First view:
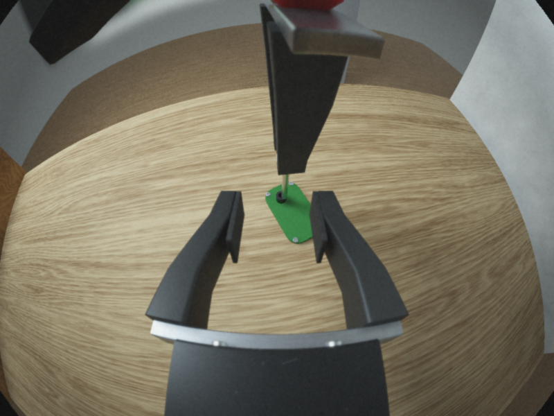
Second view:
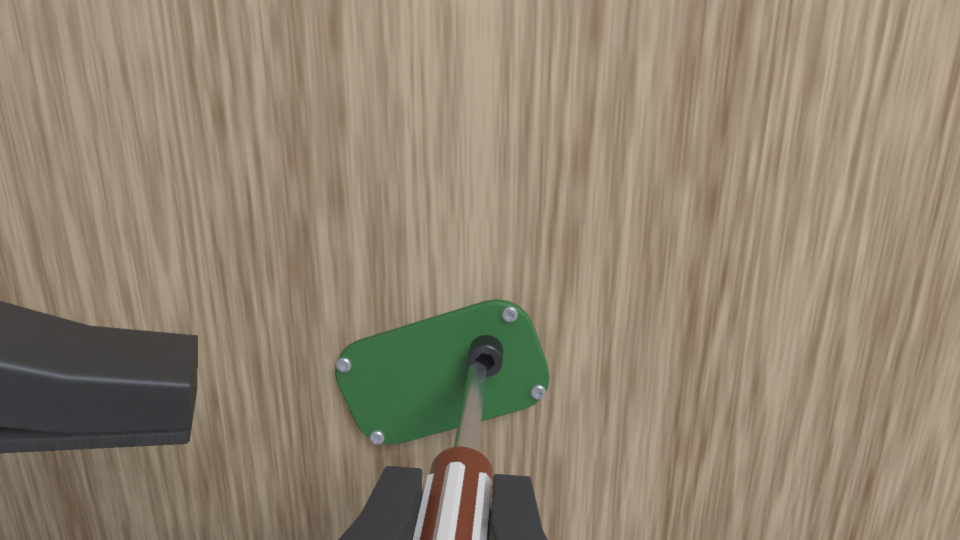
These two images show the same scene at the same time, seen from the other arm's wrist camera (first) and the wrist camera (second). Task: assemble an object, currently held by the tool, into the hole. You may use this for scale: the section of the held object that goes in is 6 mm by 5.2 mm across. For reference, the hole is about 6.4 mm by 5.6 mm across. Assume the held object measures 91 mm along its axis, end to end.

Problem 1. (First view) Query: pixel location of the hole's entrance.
(281, 195)
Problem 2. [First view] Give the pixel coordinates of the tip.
(284, 196)
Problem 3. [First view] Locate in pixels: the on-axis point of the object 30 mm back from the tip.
(285, 180)
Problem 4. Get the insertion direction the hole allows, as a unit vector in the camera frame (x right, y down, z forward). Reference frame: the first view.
[0.01, 0.44, 0.90]
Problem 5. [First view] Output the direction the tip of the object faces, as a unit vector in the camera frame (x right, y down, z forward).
[-0.01, 0.44, 0.90]
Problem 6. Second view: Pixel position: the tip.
(477, 369)
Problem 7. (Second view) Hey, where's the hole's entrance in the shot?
(485, 361)
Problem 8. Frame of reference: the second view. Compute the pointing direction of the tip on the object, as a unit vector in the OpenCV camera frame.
[0.07, -0.34, 0.94]
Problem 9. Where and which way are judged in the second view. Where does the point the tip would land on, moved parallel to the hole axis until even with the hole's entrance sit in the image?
(477, 369)
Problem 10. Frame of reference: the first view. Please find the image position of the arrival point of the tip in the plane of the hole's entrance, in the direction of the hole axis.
(284, 196)
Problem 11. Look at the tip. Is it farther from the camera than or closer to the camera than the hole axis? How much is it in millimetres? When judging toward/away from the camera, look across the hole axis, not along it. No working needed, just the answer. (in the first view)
Closer, 2 mm
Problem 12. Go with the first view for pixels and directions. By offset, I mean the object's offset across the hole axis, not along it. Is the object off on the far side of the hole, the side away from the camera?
No
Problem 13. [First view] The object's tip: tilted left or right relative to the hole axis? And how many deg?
Left, 1.2 degrees
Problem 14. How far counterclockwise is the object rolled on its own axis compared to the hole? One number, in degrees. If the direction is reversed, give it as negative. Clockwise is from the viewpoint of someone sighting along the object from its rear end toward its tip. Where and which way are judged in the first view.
-22.2
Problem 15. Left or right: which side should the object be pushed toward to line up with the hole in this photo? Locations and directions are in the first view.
left
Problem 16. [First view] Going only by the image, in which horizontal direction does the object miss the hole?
Rightward
